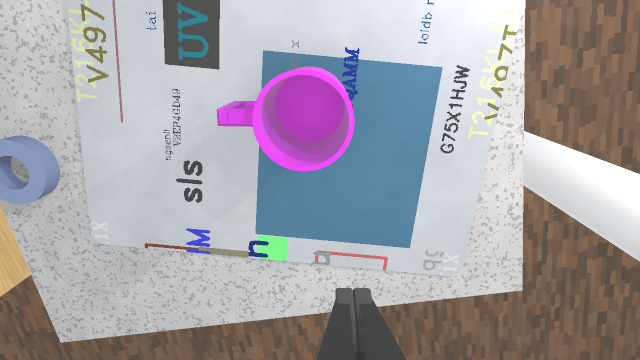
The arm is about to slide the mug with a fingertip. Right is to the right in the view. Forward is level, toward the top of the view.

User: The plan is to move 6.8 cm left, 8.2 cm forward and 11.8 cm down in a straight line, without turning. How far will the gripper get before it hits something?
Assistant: About 14.2 cm
